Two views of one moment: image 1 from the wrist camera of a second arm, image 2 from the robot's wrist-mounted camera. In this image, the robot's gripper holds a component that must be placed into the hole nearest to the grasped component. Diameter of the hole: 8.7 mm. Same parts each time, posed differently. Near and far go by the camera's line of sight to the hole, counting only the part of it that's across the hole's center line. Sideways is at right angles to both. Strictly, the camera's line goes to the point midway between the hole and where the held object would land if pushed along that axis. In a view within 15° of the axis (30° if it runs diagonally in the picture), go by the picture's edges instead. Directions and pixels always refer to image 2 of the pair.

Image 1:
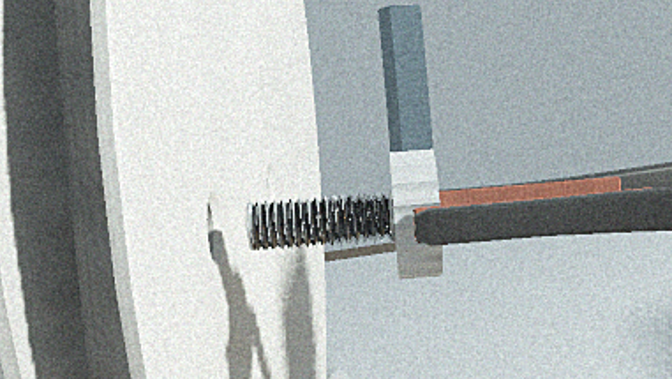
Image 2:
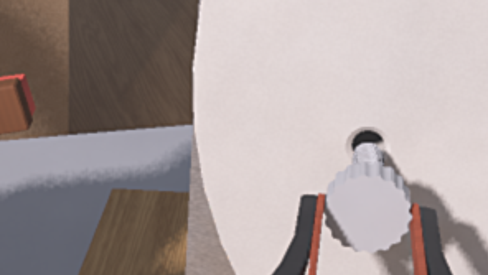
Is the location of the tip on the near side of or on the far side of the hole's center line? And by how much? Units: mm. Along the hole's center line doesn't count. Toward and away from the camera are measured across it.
0.0 mm

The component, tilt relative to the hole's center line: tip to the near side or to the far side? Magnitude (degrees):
0 deg

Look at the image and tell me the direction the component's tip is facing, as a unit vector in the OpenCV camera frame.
[0.04, -0.31, 0.95]

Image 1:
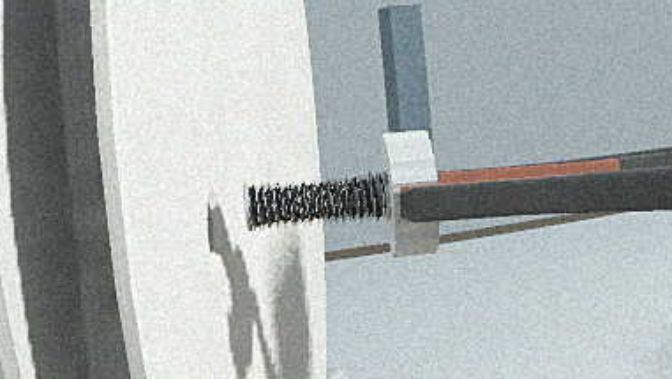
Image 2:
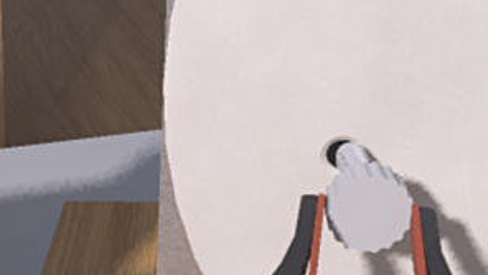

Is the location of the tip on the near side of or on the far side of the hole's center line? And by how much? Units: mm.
2.4 mm to the near side

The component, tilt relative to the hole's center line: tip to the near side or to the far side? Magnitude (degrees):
1 deg to the near side

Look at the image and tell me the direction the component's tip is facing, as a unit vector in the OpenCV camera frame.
[-0.13, -0.32, 0.94]

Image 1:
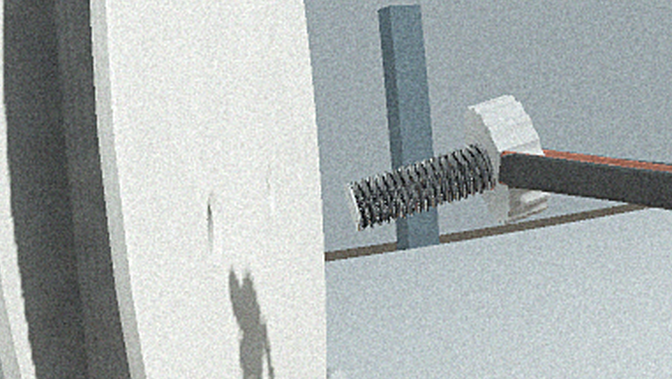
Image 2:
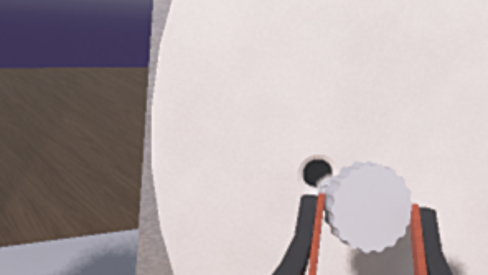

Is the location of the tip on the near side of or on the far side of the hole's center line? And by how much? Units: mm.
1.2 mm to the near side

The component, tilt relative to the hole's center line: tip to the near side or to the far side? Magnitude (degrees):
6 deg to the far side

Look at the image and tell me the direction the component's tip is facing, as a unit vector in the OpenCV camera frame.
[-0.33, 0.06, 0.94]

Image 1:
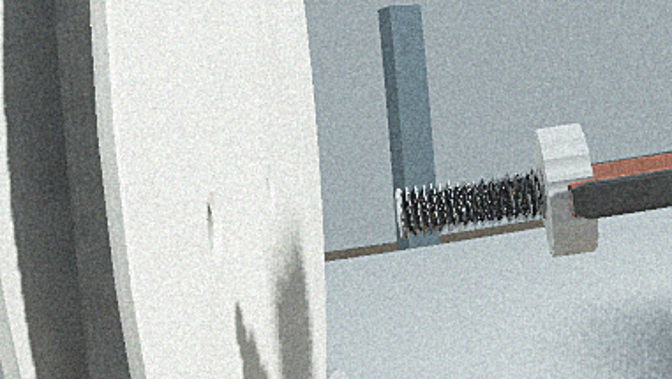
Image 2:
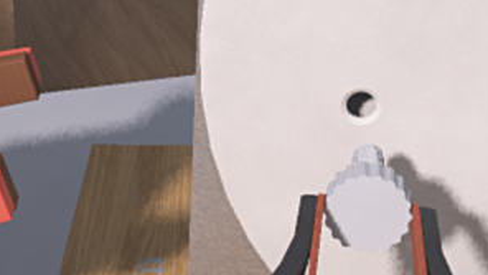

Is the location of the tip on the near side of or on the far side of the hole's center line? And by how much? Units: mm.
0.3 mm to the near side

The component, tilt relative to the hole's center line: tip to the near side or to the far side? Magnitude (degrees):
5 deg to the far side

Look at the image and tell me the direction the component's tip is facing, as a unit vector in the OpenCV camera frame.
[0.04, -0.31, 0.95]
